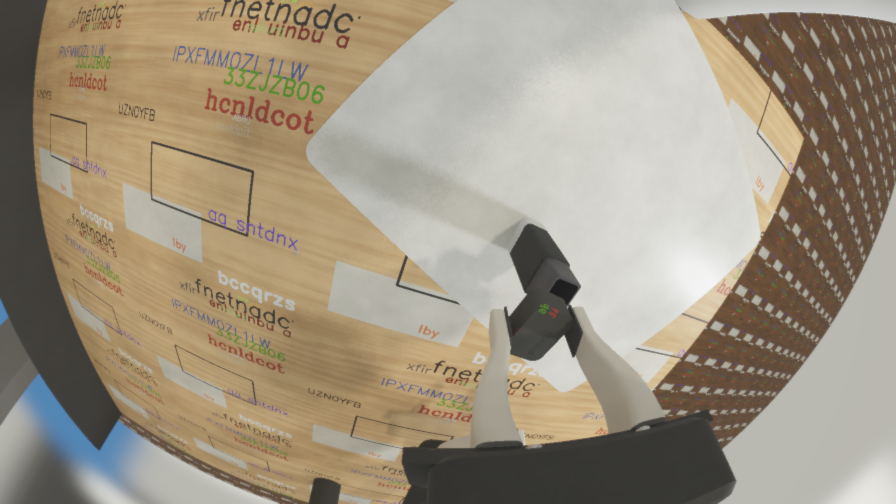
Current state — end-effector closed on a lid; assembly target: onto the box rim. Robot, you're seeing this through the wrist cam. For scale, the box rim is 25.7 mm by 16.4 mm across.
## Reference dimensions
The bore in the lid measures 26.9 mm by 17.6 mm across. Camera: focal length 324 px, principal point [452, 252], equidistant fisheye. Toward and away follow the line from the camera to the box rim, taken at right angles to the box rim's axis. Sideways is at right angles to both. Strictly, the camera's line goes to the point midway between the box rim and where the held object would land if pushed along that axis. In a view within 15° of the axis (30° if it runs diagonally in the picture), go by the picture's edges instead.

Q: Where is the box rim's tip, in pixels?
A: [557, 299]
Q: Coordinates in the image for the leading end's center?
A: [532, 316]
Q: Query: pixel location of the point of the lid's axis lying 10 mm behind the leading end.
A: [537, 330]
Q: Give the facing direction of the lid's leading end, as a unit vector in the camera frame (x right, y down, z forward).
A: [0.00, -0.50, 0.87]
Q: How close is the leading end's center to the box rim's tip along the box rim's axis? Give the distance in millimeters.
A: 12.5 mm
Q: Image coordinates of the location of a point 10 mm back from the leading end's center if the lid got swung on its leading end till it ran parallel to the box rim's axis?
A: [537, 329]
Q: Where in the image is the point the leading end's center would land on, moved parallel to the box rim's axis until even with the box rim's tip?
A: [527, 301]
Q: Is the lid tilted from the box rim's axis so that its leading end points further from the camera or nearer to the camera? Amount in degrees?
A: Nearer, 1.8 deg
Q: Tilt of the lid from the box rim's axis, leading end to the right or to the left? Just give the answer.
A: Right
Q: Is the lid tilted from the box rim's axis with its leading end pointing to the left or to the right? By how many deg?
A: Right, 2.4 deg
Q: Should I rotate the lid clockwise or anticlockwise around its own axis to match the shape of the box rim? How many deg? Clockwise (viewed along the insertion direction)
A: Anticlockwise, 4.1 deg
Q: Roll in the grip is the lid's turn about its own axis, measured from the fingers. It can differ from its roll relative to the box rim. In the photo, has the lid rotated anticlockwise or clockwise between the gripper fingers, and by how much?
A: It has rotated 27.7° clockwise between the fingers.
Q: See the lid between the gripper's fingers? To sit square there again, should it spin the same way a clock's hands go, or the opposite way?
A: It should spin the opposite way to a clock's hands, by 27.7°.
